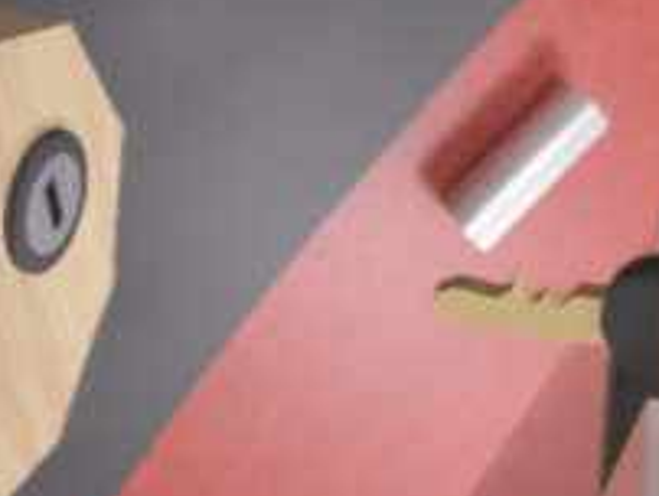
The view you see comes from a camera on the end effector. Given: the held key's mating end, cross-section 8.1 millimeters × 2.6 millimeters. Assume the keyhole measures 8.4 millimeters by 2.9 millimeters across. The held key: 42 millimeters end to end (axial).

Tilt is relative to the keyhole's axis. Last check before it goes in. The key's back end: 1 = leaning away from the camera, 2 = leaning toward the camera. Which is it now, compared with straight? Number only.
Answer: 2

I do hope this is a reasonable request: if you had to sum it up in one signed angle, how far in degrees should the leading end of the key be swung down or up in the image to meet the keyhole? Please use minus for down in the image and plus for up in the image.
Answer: +7.0°

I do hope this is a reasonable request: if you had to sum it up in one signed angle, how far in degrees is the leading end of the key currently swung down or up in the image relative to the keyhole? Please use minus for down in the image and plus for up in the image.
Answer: -7.0°

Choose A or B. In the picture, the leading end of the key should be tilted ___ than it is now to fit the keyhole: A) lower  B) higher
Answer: B

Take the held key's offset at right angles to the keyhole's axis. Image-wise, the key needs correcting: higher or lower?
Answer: Lower
